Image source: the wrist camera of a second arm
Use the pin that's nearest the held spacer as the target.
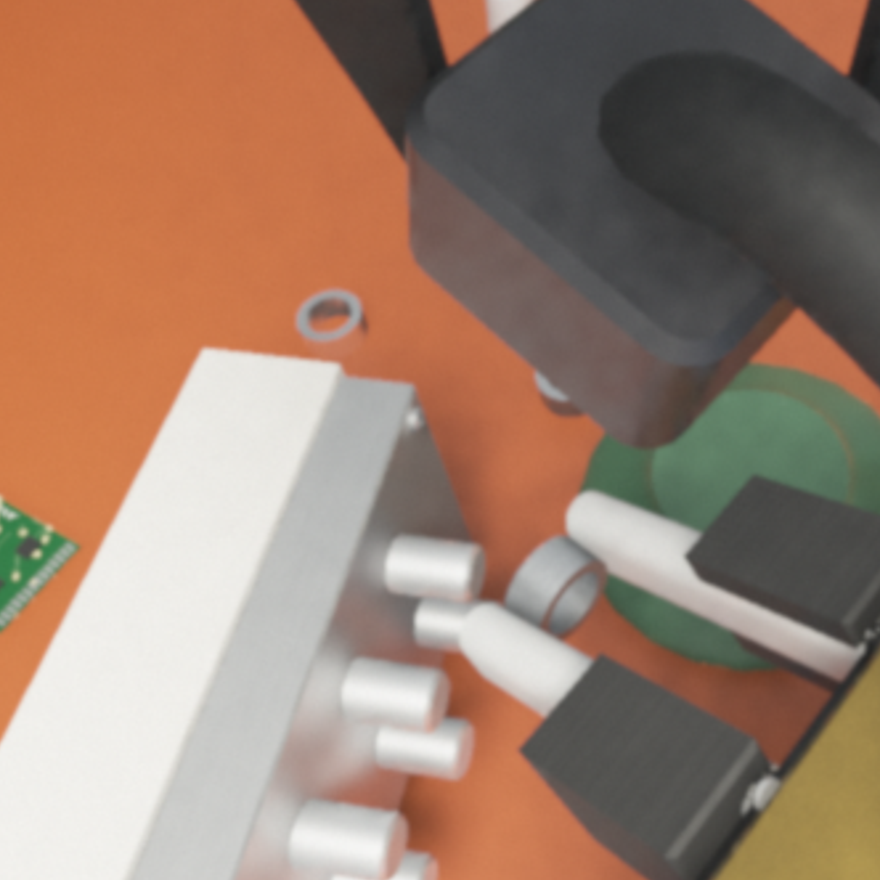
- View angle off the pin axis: 74°
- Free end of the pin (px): (477, 574)
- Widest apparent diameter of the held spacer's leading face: 102 px
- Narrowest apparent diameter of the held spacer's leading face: 42 px
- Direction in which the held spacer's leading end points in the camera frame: [-0.77, -0.46, 0.45]

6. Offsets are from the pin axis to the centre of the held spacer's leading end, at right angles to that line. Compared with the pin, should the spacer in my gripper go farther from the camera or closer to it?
It should go farther from the camera.
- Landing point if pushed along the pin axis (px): (470, 567)

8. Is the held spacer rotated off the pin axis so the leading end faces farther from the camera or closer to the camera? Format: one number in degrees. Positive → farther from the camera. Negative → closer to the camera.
15
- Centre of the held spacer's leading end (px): (539, 577)
